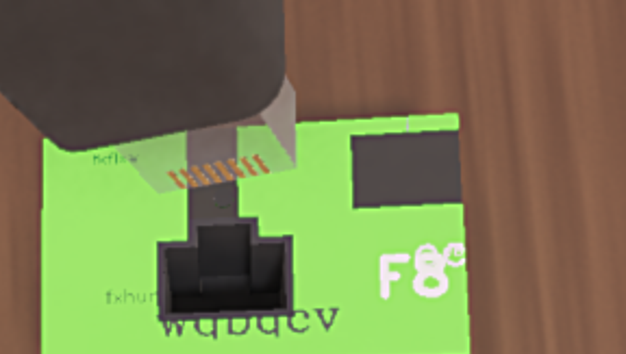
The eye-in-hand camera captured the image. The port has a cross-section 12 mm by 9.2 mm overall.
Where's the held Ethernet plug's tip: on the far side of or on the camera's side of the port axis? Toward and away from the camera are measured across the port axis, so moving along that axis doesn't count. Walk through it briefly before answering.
Leading end at (226, 144), port at (224, 278)
Gap along the axis ≈ 29.3 mm
Pushed straight in, it lands at (228, 270)
Its miss has a component of 7.9 px away from the camera
Scale that way ≈ 9.47 px/mm
Offset = 7.9 / 9.47 = 0.8 mm
=> Far side
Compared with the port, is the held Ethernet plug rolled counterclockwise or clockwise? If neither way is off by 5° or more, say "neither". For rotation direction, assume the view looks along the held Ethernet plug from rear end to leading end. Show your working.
Across its leading end, its midline runs from (158, 157) to (296, 131)
Matched to the port, that would run from (158, 157) to (296, 131)
So it's rolled about 0°
=> neither
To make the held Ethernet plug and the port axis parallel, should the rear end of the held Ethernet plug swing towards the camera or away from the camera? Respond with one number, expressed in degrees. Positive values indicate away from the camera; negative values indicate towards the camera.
-1
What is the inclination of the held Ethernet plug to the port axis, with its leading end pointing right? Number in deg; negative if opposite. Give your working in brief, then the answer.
Leading end at (226, 144)
20 mm back along its center line: (137, 28)
If it were straight, that would be at (224, 17)
The difference has a component of 87.4 px left
At about 14.75 px/mm, that's 87.4 / 14.75 = 5.9 mm
Its rear end leans asin(5.9 / 20) = 17° that way, so its leading end points right
=> 17
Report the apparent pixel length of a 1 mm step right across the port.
10.1
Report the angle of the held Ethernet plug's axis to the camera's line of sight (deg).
30
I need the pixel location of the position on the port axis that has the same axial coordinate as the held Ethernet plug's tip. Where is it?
(222, 154)
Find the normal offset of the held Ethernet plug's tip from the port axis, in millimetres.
0.9
